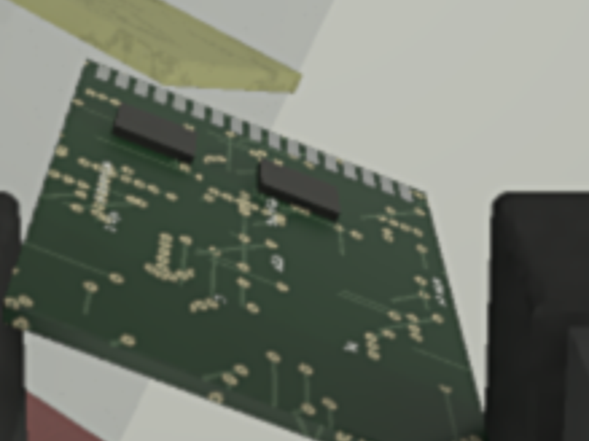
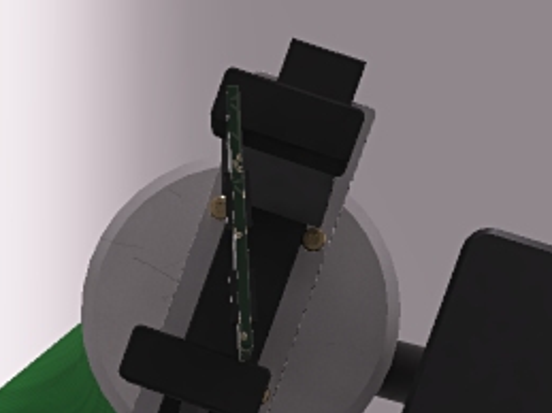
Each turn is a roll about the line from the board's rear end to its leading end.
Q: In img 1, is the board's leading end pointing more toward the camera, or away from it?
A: Away
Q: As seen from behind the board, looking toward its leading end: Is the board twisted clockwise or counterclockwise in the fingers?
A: Clockwise
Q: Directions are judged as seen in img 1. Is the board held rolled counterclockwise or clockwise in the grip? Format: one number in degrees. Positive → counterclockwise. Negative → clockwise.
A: -22.7
